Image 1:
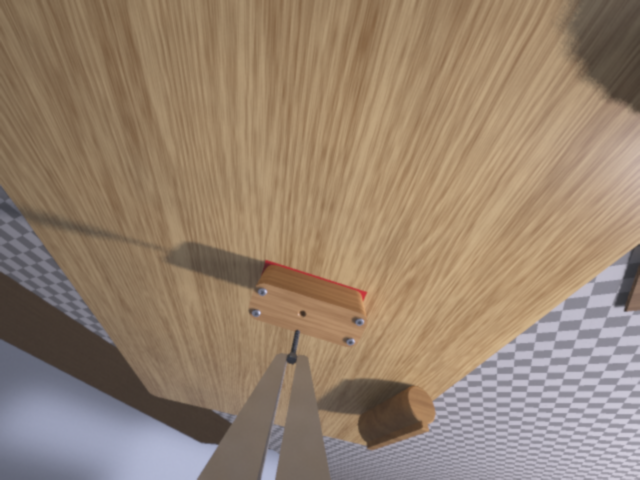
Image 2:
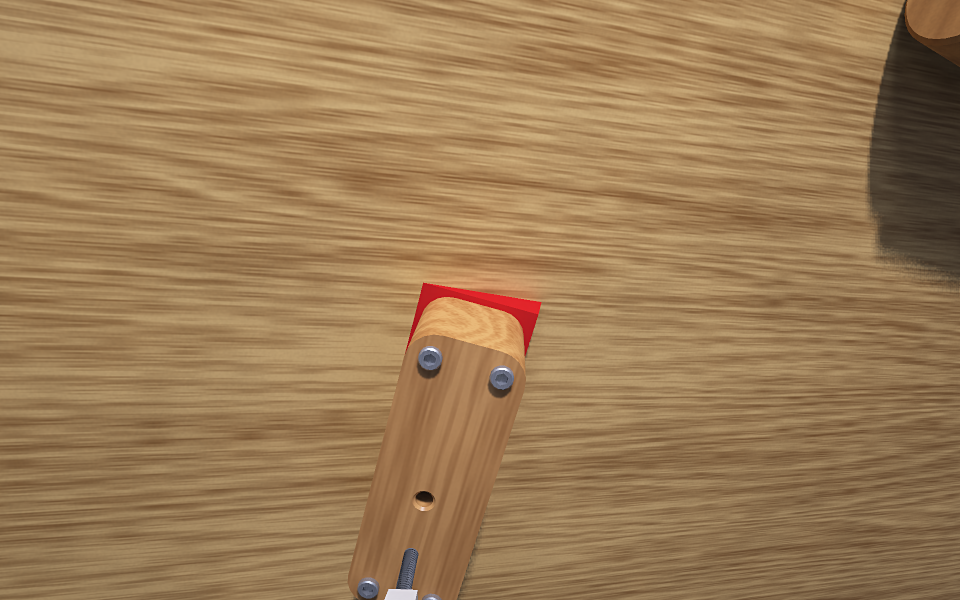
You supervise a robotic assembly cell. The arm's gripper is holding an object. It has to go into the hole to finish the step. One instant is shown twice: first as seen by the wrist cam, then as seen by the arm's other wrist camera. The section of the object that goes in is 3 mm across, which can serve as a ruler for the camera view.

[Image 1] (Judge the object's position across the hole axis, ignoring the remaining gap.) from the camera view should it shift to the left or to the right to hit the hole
to the right

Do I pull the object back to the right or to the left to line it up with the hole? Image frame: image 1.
right

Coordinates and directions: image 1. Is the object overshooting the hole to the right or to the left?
left
